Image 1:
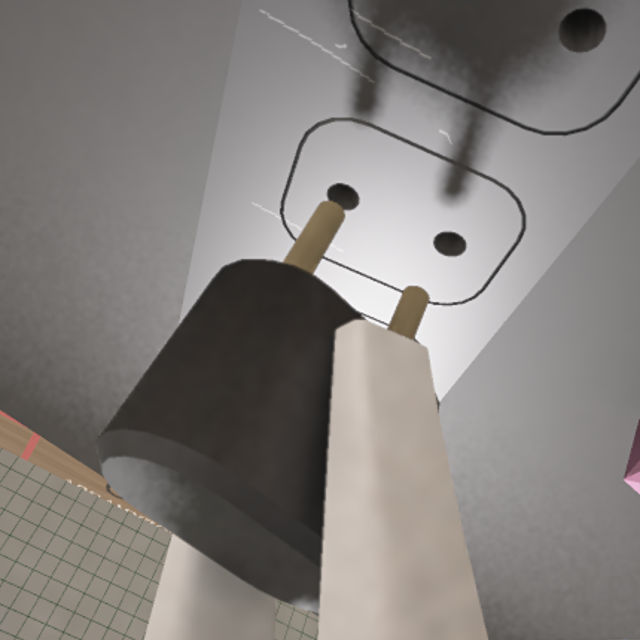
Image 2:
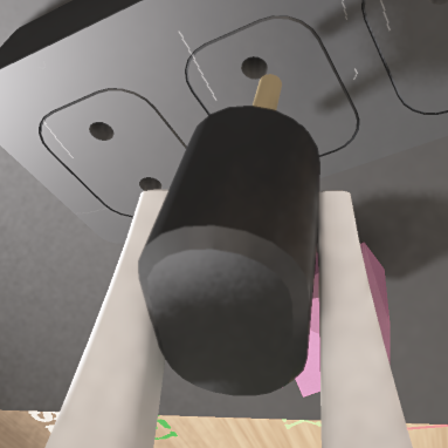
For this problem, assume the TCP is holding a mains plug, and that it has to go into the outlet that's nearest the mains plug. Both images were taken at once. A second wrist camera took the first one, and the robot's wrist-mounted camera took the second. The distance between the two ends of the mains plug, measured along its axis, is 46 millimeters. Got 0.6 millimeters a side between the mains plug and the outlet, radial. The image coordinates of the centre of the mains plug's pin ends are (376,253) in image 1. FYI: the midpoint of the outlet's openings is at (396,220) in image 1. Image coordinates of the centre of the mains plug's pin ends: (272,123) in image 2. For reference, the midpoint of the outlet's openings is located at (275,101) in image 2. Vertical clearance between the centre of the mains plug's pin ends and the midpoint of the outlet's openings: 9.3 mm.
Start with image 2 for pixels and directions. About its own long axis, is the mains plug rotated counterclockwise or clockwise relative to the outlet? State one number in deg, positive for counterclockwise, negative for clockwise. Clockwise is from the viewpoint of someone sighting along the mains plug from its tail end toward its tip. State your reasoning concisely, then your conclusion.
Across its tip, its midline runs from (262,122) to (282,123)
Matched to the outlet, that would run from (263,126) to (281,119)
So it's rolled about 25° clockwise
Answer: -25
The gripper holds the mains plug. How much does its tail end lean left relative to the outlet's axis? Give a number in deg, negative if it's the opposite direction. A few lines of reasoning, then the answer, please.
Tip at (272,123)
30 mm back along its center line: (246,236)
If it were straight, that would be at (263,242)
The difference has a component of 17.6 px left
At about 6.44 px/mm, that's 17.6 / 6.44 = 2.7 mm
Its tail end leans asin(2.7 / 30) = 5° that way, so its tip points right
Answer: 5
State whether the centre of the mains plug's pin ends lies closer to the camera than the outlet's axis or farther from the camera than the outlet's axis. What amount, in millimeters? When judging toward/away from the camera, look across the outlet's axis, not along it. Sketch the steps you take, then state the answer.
Image 2: tip at (272,123), outlet at (275,101)
Image 1: tip at (376,253), outlet at (396,220)
Let g be the gap along the axis, d the offset away from image 2's camera, and s the offset to the right in image 2
s ≈ -0.3 mm
In image 2 it looks 4.3 mm out along the axis: 0.59 g + 0.81 d = 4.3
In image 1 it looks -1.3 mm across the axis (right is positive): 0.81 d + 0.59 s = -1.3
Solving: g = 9.2 mm, d = -1.4 mm
Answer: 1.4 mm closer
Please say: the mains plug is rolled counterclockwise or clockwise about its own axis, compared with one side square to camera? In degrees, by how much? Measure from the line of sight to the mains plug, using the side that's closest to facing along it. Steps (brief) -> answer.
Across its tip, its midline runs from (262,122) to (282,123)
Square to the camera, that would run from (262,120) to (282,125)
So it's rolled about 12° counterclockwise
Answer: 12 degrees counterclockwise
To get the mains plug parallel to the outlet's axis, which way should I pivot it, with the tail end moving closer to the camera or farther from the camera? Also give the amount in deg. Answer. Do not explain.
2 degrees farther
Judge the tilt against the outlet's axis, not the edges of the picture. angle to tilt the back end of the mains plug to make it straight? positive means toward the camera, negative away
-2°
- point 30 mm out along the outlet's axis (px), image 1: (346,363)
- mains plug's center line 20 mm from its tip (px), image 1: (326,353)
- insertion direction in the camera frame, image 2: [0.01, -0.62, 0.79]
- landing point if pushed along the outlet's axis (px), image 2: (274,96)
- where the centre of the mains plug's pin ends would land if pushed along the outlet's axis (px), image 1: (390,215)
